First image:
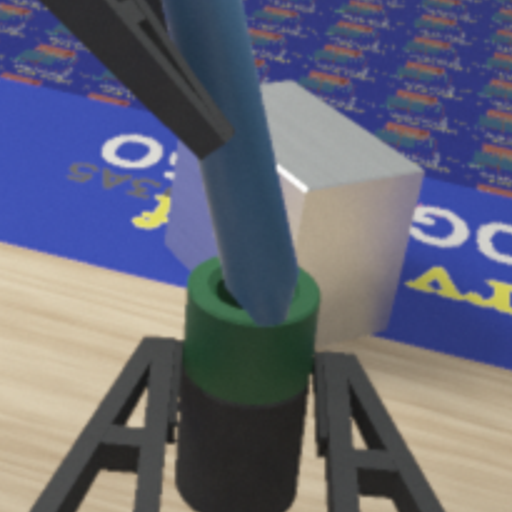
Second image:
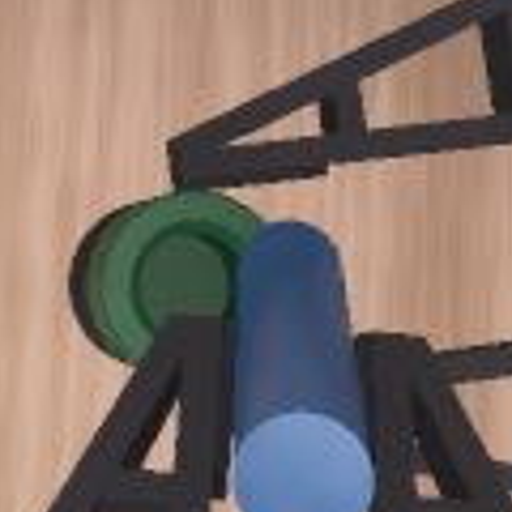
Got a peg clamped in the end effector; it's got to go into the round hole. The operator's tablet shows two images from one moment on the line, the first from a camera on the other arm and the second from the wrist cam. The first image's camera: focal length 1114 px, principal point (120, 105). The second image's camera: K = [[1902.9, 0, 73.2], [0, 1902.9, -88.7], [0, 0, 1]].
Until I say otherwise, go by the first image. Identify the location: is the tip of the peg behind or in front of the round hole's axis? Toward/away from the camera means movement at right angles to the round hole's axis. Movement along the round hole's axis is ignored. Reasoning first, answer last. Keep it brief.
Tip at (271, 319), round hole at (253, 285)
Gap along the axis ≈ 0.9 mm
Pushed straight in, it lands at (270, 325)
Its miss has a component of 37.6 px toward the viewer
Scale that way ≈ 4.09 px/mm
Offset = 37.6 / 4.09 = 9.2 mm
=> In front
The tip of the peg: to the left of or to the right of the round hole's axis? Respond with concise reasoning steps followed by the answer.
Tip at (271, 319), round hole at (253, 285)
Gap along the axis ≈ 0.9 mm
Pushed straight in, it lands at (270, 325)
Its miss has a component of 20.7 px to the right
Scale that way ≈ 7.4 px/mm
Offset = 20.7 / 7.4 = 2.8 mm
=> Right
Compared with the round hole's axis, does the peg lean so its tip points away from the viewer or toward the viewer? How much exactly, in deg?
12 degrees toward
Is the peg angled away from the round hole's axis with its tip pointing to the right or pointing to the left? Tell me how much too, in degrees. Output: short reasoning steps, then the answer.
Tip at (271, 319)
30 mm back along its center line: (223, 101)
If it were straight, that would be at (292, 113)
The difference has a component of 70.5 px to the left
At about 8.08 px/mm, that's 70.5 / 8.08 = 8.7 mm
Its tail end leans asin(8.7 / 30) = 17° that way, so its tip points to the right
=> 17 degrees right
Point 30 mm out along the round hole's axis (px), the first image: (272, 88)
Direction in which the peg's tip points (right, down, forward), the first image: [0.22, 0.96, 0.16]
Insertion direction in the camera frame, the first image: [-0.03, 0.91, 0.40]
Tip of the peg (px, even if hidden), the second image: (288, 251)
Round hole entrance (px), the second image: (196, 286)
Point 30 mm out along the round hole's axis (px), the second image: (252, 289)
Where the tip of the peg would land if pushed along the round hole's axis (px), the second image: (287, 252)
